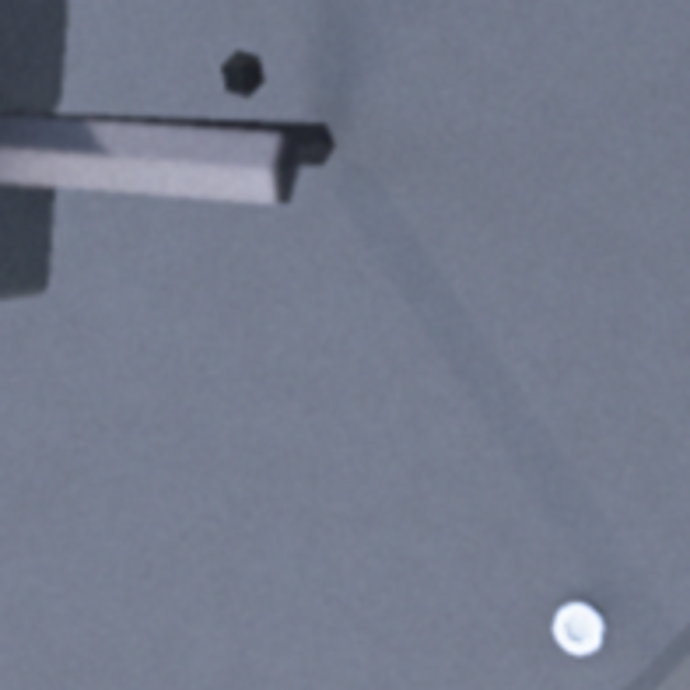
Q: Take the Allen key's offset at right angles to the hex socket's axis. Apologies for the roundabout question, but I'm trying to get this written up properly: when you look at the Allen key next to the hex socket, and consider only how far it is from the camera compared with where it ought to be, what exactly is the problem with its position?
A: It's too close to the camera
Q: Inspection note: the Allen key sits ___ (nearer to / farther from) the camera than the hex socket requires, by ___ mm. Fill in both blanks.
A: Nearer to, 7.8 mm
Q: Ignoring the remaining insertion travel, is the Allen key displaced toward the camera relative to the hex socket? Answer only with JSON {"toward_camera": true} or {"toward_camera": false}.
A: {"toward_camera": true}
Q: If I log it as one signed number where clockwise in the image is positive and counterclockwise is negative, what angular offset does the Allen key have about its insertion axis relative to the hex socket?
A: -13°
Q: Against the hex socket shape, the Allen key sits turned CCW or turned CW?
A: CCW
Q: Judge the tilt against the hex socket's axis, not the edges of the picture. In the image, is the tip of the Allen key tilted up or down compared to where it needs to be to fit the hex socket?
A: down
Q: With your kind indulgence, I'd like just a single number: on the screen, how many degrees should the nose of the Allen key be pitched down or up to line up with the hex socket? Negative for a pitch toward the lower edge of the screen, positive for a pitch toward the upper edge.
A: +2°
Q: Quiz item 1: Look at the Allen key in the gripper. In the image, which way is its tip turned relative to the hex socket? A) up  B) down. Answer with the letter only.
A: B
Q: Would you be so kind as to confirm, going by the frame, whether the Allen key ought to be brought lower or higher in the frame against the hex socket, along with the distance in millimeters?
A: Higher, 6.2 mm
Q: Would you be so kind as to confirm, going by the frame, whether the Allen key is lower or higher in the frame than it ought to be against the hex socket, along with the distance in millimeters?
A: Lower, 6.2 mm
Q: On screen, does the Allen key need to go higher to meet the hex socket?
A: Yes
